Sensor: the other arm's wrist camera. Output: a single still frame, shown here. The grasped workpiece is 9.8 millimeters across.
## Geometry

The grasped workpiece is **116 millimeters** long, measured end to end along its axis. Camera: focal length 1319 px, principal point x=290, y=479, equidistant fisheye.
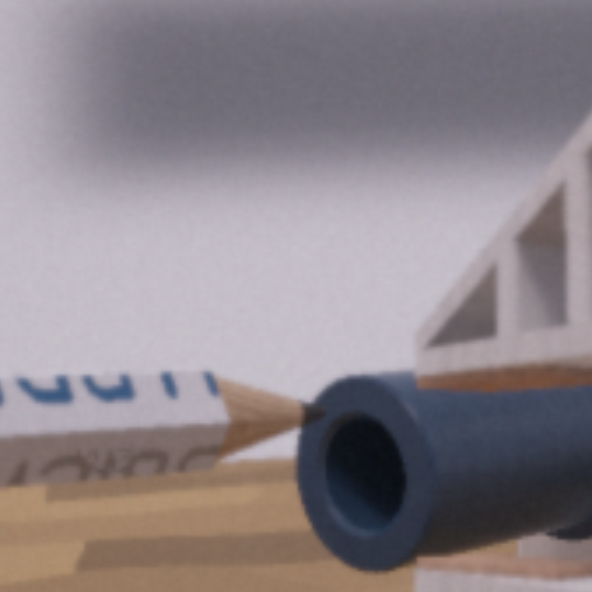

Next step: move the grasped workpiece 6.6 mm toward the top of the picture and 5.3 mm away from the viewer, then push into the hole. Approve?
No. That move goes the wrong way. Swing the grasped workpiece's rear end 3° toward the bottom of the picture, pivoting on its leading end. Shift the grasped workpiece 6.6 mm toward the bottom of the picture and 5.3 mm away from the viewer. Then push it straight in.
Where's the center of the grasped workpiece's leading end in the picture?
x=322, y=412
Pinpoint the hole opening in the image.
x=359, y=475
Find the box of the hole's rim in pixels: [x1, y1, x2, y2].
[321, 418, 400, 531]
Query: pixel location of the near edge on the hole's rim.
x=400, y=470
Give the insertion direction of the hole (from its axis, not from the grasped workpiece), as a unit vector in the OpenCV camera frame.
[0.75, -0.12, 0.65]
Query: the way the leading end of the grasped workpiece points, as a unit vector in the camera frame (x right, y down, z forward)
[0.76, -0.07, 0.64]
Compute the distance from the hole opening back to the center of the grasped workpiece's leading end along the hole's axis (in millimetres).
8.6
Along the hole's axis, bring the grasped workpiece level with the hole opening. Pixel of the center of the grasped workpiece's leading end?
x=386, y=404
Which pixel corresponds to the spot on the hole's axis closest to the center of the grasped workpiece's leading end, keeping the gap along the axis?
x=296, y=485
